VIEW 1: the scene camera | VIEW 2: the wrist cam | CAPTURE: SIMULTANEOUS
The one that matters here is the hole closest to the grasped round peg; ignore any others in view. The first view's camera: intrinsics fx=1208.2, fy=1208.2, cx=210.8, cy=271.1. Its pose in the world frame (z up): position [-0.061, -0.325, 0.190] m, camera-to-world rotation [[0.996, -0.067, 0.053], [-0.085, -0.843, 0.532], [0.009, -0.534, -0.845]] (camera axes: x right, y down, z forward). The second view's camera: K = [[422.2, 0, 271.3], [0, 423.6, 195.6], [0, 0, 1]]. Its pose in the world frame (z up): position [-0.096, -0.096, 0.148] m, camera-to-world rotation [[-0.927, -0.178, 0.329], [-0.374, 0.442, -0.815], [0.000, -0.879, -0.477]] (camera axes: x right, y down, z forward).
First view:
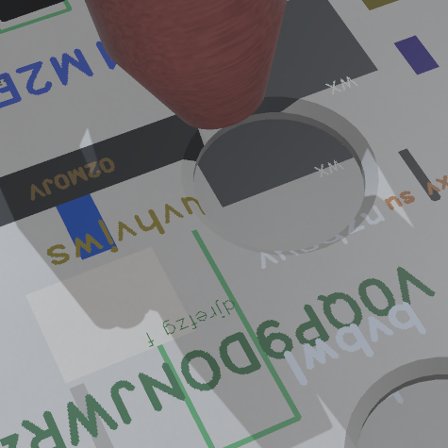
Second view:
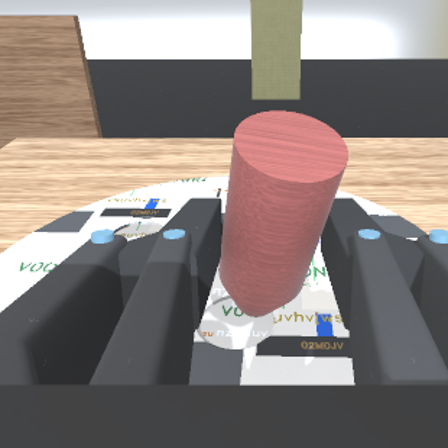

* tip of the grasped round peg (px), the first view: (221, 98)
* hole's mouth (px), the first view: (280, 172)
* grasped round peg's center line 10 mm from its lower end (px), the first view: (205, 49)
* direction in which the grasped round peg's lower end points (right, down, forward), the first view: [0.25, 0.64, 0.72]
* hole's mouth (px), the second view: (237, 316)
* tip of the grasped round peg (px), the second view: (255, 299)
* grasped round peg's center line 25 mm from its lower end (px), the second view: (265, 255)
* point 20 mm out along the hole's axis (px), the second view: (234, 275)
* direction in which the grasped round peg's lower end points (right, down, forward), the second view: [-0.16, 0.72, 0.68]
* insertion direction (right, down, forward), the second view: [0.00, 0.88, 0.48]
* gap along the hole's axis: 15.3 mm
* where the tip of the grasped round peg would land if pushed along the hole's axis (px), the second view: (256, 330)
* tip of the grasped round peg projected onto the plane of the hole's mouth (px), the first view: (219, 157)
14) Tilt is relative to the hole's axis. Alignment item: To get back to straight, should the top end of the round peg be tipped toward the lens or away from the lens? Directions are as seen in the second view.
The top end should be tipped 16° away from the lens.
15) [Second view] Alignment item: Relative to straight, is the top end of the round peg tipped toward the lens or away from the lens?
The top end is tipped 16° toward the lens.
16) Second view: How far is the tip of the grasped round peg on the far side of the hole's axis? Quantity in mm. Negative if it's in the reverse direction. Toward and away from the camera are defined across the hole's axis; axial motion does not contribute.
-7.9
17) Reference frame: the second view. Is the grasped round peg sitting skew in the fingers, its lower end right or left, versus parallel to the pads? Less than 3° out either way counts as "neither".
left
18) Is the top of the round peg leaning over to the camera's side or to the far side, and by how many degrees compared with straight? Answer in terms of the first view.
To the far side, 8 degrees.
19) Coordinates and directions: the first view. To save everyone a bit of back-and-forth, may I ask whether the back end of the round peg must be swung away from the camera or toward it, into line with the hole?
Toward
